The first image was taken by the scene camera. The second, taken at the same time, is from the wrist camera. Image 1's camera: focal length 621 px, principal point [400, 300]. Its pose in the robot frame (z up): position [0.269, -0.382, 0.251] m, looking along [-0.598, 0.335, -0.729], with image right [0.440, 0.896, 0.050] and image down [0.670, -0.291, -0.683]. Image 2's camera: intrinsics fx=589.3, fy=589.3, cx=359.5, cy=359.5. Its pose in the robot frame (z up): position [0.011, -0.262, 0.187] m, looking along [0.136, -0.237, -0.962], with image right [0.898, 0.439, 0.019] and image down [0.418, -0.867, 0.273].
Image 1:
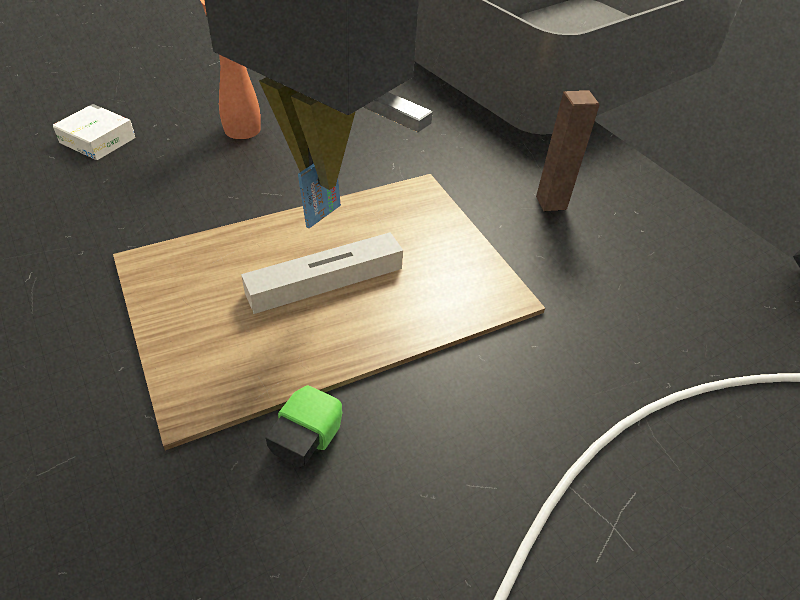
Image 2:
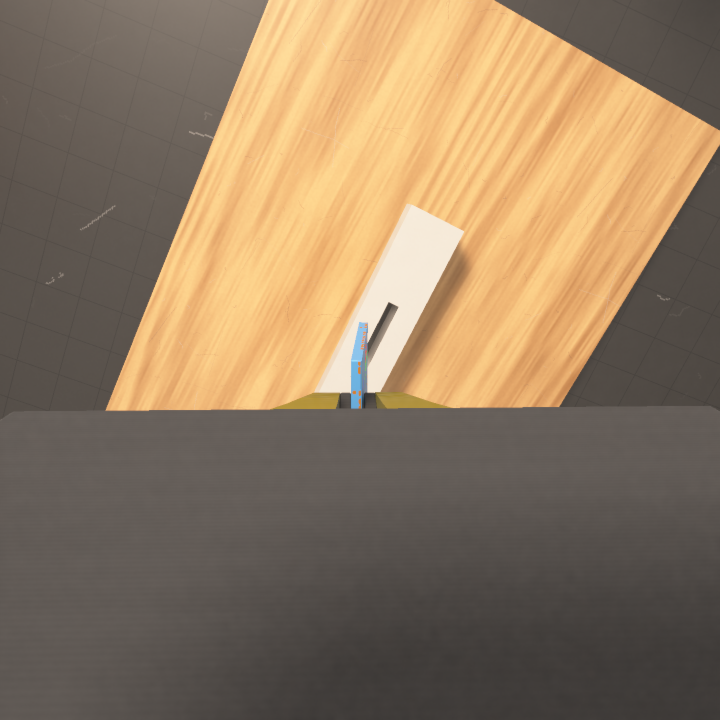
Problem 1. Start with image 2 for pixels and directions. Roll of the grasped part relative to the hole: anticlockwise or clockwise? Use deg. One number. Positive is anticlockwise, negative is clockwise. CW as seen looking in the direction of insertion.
26

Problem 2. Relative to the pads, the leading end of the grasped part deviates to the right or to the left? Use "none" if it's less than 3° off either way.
Right

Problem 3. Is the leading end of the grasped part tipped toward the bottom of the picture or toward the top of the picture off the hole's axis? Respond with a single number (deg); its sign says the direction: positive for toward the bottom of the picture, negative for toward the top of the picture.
-1

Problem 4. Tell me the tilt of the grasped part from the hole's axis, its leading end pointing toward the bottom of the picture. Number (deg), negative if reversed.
-1

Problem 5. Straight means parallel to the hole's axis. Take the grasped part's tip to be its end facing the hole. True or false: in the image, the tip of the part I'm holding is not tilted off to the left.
True

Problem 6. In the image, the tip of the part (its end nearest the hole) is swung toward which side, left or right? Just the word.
right
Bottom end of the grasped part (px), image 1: [323, 216]
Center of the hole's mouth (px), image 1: [330, 259]
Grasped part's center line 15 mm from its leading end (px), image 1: [320, 192]
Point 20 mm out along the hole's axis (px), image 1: [329, 231]
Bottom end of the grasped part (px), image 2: [363, 369]
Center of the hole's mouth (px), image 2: [374, 342]
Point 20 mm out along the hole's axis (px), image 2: [377, 361]
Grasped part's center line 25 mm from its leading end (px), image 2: [358, 405]
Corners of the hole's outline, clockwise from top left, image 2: [388, 301], [398, 306], [360, 381], [350, 376]
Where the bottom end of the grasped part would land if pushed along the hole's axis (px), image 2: [361, 341]
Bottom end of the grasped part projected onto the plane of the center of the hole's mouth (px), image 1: [325, 256]

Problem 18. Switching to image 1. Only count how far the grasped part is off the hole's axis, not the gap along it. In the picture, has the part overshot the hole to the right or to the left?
It has overshot to the left.

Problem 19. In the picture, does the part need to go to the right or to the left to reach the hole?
It needs to go to the right.
